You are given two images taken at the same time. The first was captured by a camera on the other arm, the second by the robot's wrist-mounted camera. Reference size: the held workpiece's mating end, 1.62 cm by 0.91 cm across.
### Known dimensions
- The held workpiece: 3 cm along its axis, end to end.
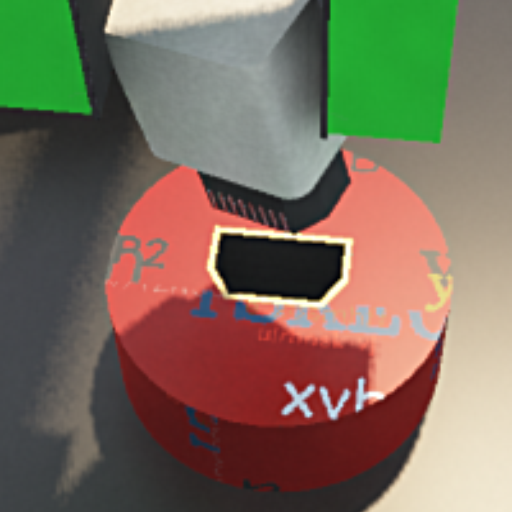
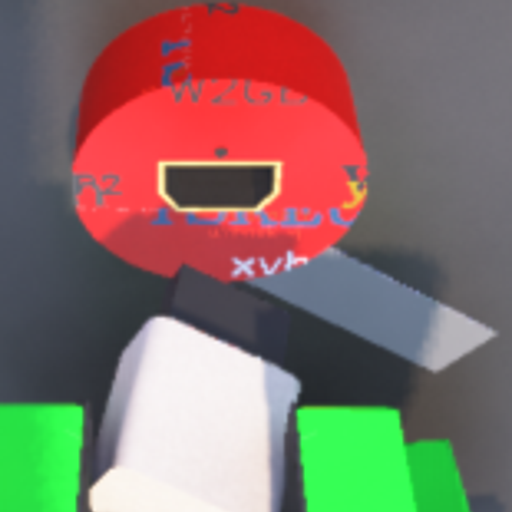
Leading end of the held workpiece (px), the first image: (273, 193)
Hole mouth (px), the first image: (278, 267)
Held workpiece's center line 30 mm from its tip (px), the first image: (204, 6)
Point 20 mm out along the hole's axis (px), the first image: (275, 168)
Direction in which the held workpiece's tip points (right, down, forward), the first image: [0.24, 0.66, 0.71]
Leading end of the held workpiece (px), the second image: (223, 303)
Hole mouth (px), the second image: (218, 187)
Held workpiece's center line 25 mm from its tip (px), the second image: (185, 477)
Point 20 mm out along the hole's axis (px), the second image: (224, 299)
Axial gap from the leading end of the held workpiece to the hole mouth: 18.7 mm
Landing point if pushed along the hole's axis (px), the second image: (217, 199)
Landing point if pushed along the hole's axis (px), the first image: (275, 285)

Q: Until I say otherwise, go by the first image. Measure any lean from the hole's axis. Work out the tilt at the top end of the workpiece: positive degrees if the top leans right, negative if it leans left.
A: -12.2°

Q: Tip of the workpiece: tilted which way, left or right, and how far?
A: 12.2° to the right

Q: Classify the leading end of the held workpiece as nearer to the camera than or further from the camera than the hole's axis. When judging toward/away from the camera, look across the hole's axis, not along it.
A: Nearer

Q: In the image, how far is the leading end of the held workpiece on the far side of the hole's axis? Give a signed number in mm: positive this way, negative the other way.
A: -2.7

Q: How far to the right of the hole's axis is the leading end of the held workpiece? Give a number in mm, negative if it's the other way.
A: -0.4

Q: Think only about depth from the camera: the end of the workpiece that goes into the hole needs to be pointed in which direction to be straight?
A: Away from the camera

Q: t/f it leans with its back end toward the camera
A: false

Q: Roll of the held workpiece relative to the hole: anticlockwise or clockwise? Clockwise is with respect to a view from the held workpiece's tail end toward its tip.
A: Clockwise

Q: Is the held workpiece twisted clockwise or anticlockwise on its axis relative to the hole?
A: Clockwise
